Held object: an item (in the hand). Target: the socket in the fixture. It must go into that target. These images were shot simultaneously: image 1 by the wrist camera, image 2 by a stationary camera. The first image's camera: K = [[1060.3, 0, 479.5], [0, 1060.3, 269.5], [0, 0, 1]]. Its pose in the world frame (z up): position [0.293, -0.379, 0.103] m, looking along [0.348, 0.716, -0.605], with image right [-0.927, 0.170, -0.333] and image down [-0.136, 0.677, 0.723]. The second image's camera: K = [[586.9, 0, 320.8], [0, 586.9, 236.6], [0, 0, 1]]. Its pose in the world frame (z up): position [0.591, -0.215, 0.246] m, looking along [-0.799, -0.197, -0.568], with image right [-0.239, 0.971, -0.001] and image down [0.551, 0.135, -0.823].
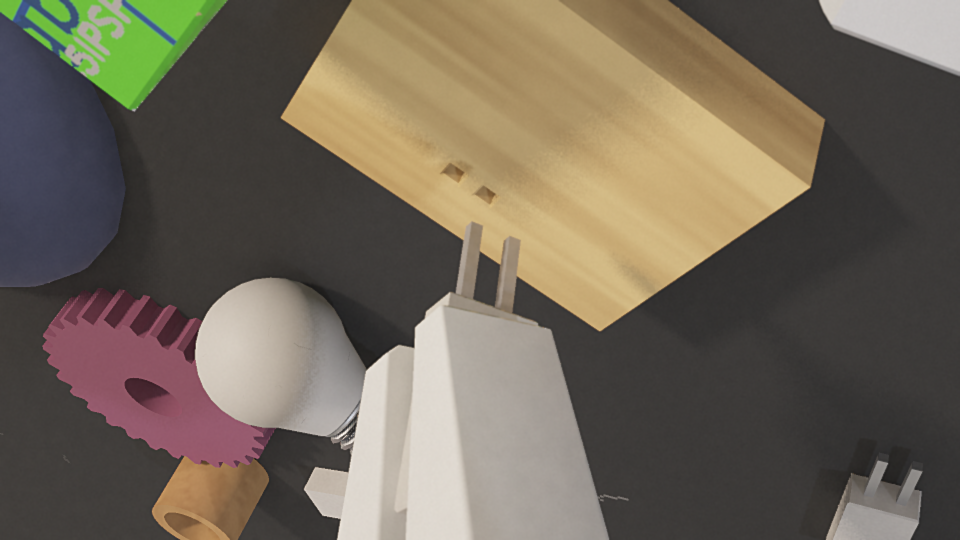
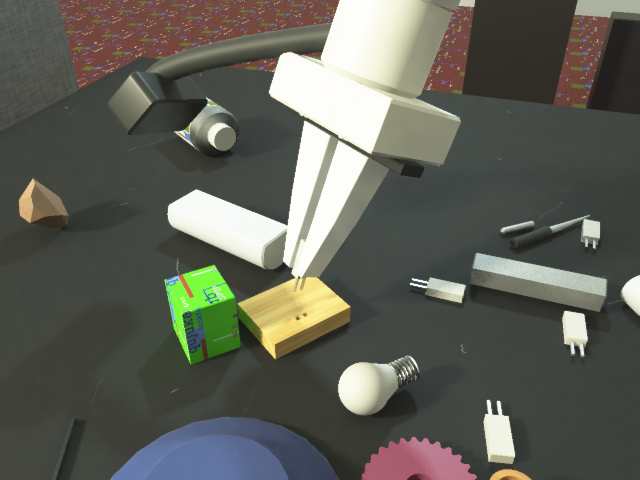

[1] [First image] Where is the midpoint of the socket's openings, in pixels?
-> (470, 185)
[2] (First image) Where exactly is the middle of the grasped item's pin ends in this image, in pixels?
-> (493, 233)
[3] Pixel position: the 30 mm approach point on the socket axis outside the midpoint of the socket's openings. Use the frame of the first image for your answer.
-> (380, 364)
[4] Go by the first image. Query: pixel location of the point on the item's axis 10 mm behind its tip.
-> (483, 308)
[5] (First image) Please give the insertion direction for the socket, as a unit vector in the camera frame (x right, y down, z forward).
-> [0.33, -0.72, 0.60]
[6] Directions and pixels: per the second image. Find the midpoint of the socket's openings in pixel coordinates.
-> (301, 316)
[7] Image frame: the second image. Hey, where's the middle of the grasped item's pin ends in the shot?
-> (297, 290)
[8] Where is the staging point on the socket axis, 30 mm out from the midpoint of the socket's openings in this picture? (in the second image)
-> (300, 276)
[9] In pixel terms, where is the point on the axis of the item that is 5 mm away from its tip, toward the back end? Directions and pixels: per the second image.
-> (299, 283)
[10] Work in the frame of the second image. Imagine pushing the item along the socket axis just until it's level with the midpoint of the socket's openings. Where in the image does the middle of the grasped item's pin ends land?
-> (297, 306)
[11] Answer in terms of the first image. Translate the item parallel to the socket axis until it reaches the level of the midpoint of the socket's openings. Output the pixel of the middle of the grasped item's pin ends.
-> (524, 165)
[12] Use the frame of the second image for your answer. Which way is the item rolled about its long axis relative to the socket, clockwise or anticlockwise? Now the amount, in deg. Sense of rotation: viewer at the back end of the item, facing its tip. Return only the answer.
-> 0°
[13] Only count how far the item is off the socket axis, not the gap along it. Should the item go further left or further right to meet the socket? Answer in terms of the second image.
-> right
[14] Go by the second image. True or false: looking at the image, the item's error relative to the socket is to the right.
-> False
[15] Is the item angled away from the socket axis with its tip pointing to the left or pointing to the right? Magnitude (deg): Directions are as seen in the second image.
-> 15° left
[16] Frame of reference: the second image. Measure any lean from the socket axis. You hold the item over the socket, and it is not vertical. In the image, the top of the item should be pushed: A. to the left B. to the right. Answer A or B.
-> A
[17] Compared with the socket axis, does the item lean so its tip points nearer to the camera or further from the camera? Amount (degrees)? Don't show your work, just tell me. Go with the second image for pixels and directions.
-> 6° nearer
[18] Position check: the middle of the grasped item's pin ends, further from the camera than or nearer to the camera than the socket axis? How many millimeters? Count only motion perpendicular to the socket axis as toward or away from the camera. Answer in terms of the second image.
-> 9 mm further
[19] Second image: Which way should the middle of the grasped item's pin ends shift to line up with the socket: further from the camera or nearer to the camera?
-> nearer
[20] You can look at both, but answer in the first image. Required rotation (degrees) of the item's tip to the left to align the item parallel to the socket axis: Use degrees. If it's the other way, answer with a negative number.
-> -15
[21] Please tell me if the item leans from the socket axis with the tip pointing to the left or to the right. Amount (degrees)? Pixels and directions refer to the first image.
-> 15° left
